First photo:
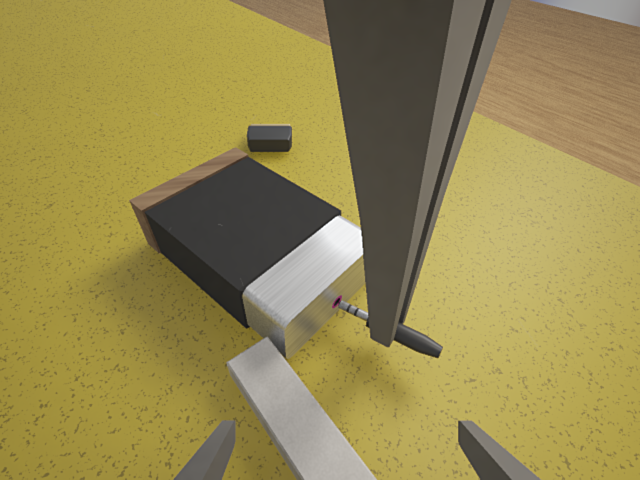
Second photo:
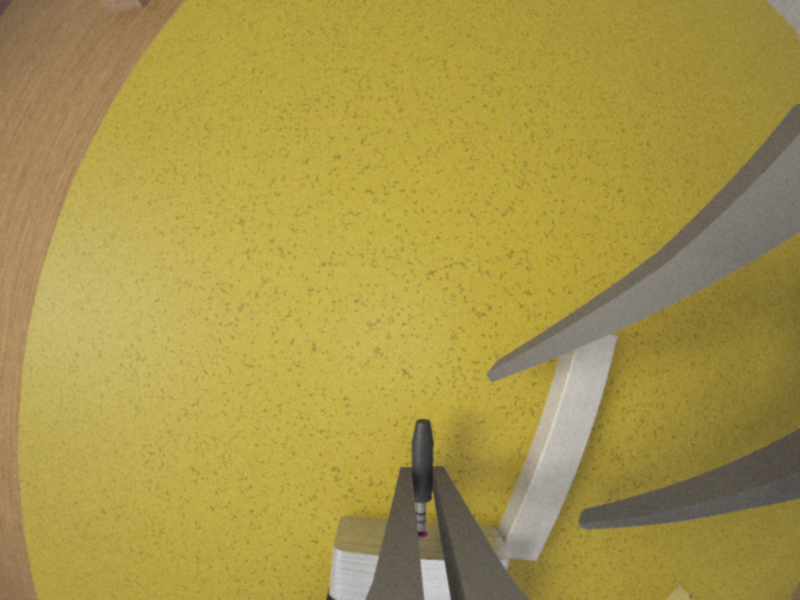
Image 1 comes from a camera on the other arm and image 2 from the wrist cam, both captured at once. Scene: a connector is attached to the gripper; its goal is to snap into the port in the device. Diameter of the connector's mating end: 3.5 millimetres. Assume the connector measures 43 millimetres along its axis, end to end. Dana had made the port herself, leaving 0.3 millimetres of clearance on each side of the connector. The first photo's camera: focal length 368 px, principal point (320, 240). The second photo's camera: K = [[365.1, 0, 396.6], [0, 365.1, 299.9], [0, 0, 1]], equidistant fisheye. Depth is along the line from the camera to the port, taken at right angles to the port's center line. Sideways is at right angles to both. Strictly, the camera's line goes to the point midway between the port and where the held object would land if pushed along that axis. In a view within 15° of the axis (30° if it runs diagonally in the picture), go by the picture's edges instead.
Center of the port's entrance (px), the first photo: (337, 301)
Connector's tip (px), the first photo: (339, 303)
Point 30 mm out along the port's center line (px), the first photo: (398, 346)
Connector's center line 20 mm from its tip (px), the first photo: (383, 325)
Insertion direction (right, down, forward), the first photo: [-0.76, -0.49, 0.44]
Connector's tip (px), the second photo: (420, 530)
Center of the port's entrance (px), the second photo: (418, 533)
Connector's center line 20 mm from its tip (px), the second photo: (421, 483)
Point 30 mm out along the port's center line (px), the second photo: (431, 457)
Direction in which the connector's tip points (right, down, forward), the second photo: [0.00, 1.00, 0.00]
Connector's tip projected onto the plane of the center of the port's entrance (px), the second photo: (419, 533)
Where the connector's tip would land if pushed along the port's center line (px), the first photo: (336, 301)
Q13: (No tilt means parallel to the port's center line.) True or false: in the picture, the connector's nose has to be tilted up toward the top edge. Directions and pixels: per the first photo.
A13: True
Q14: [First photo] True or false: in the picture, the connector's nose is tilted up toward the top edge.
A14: False
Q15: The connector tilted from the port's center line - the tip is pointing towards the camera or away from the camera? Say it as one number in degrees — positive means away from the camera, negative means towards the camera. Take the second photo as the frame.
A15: 7
